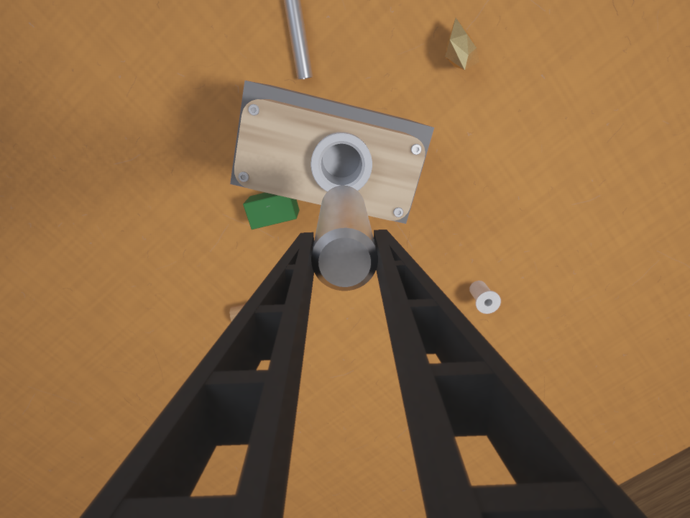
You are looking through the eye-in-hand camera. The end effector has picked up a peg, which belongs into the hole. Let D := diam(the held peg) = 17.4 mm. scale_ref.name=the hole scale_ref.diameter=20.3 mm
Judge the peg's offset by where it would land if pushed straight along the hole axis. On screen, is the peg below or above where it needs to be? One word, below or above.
below
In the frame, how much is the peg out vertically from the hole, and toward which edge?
9.7 mm, toward the bottom edge
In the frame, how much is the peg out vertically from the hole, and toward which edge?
9.7 mm, toward the bottom edge
